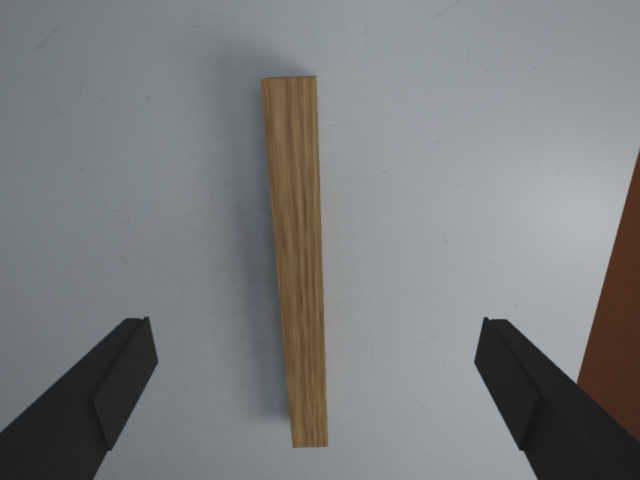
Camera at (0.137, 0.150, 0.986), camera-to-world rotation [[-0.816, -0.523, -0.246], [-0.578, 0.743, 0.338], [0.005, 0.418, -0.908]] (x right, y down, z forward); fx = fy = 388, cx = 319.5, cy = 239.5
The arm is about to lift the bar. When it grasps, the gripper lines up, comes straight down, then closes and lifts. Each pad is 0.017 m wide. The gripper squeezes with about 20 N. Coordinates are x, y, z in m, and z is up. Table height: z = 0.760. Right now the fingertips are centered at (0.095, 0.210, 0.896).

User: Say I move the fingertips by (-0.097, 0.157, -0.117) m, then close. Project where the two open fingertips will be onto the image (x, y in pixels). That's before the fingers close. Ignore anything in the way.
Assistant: (241, 433) and (364, 433)

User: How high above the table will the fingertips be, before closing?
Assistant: 0.018 m

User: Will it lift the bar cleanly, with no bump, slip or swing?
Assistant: Yes.
